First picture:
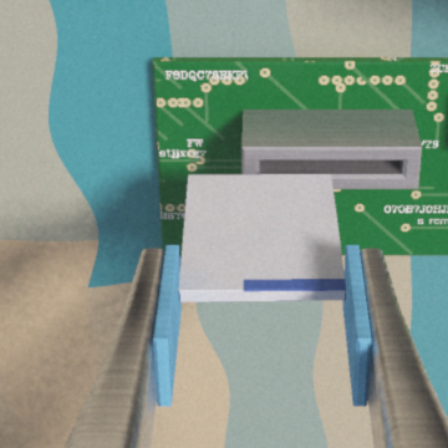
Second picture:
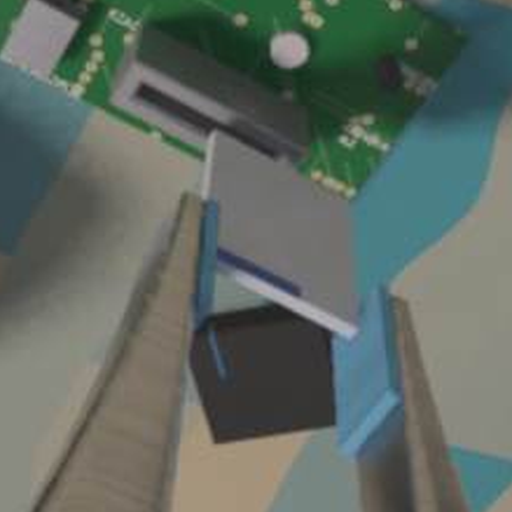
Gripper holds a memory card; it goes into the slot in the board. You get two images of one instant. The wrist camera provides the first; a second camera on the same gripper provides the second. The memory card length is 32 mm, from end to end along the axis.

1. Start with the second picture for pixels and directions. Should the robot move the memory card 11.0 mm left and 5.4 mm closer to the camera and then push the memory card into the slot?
Yes. It's already straight, so go ahead.
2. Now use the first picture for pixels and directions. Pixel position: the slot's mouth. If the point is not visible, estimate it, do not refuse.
[331, 169]
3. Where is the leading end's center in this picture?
[259, 179]
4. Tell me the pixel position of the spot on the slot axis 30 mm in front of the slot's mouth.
[342, 274]
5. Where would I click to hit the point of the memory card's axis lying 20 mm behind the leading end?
[261, 247]
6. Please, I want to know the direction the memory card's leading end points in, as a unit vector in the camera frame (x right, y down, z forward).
[-0.02, -0.49, 0.87]
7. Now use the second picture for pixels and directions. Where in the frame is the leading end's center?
[279, 169]
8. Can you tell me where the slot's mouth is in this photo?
[209, 128]
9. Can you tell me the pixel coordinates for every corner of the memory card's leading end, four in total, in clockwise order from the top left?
[215, 128], [349, 199], [342, 209], [208, 138]
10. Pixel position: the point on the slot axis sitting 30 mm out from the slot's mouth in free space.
[199, 240]
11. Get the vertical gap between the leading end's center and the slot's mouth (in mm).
2.4
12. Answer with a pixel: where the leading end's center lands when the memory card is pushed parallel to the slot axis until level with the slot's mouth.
[279, 161]
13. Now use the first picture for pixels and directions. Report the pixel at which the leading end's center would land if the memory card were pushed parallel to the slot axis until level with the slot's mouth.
[259, 171]
